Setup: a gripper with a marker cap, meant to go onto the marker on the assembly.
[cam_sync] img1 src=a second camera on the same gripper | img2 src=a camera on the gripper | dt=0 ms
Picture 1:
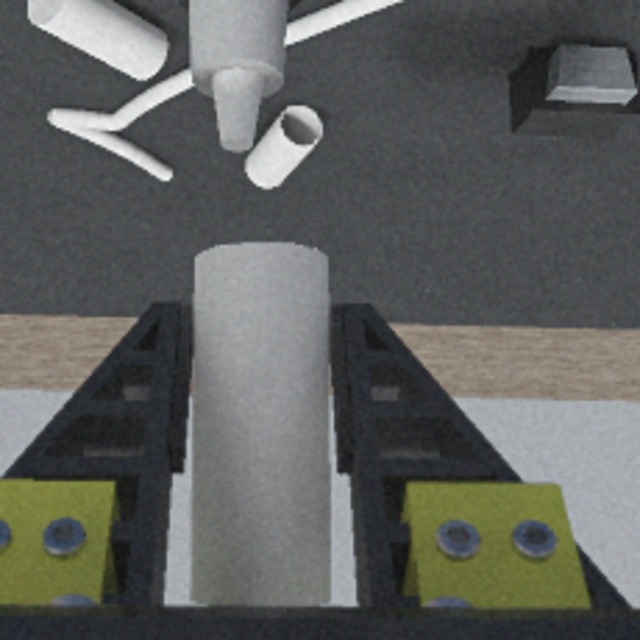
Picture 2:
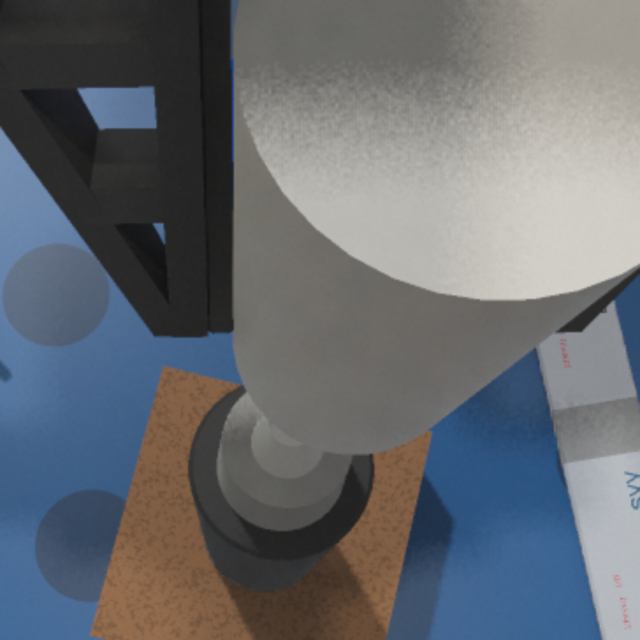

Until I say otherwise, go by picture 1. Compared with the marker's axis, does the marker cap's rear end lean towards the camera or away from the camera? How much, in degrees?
3 degrees away
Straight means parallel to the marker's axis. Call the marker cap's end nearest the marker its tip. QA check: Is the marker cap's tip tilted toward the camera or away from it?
The tip is tilted 3° toward the camera.
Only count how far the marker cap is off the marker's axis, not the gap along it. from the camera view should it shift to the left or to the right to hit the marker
to the left
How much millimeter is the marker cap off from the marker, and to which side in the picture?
3.7 mm to the right
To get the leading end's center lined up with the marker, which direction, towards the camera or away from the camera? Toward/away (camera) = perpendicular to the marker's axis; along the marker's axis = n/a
away
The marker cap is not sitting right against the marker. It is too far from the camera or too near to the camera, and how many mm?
Too near to the camera, by 3.2 mm.
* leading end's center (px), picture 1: [261, 258]
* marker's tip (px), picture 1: [237, 145]
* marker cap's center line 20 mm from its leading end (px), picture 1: [261, 398]
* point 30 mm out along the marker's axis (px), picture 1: [235, 341]
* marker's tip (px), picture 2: [293, 422]
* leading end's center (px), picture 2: [351, 337]
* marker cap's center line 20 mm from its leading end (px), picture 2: [387, 264]
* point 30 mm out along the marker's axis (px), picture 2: [317, 335]
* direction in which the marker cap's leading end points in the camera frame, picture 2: [0.02, 0.13, 0.99]
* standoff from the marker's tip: 1.86 cm
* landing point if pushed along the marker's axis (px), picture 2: [331, 390]
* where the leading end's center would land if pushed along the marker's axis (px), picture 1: [262, 136]
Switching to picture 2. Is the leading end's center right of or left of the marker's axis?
right
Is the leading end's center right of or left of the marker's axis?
right
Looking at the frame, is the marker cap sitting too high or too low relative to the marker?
Too high
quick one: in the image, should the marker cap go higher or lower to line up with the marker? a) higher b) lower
b
